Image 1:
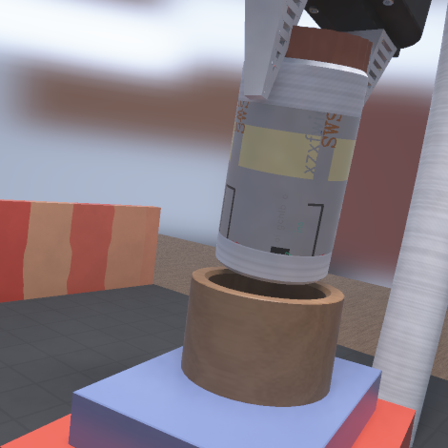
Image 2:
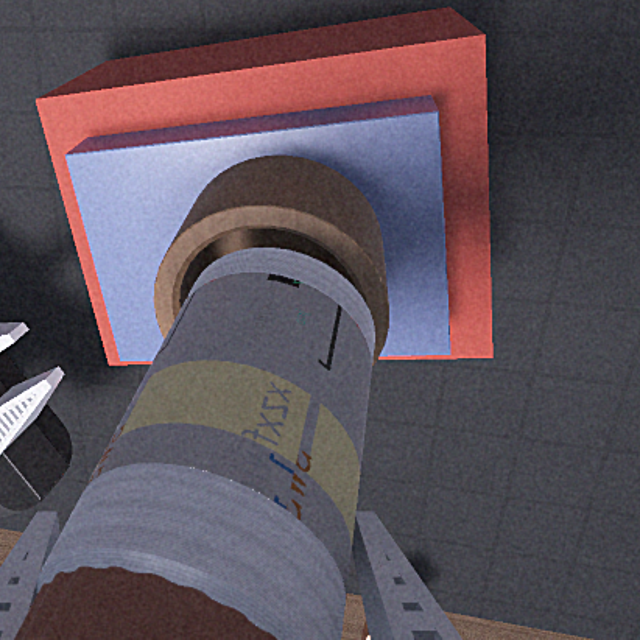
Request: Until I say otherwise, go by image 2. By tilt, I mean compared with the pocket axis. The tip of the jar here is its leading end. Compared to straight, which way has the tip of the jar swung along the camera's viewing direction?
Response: Toward the camera
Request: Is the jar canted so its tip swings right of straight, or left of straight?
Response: Right
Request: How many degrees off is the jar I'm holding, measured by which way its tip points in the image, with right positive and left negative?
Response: 5°
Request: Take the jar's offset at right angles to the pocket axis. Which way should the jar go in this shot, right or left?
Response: It should go left.
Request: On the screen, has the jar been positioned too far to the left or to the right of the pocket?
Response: It has been positioned too far to the right.
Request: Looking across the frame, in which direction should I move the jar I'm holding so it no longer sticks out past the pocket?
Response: To the left.
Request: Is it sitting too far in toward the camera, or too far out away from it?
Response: Too far in toward the camera
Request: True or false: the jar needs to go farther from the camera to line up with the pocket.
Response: True
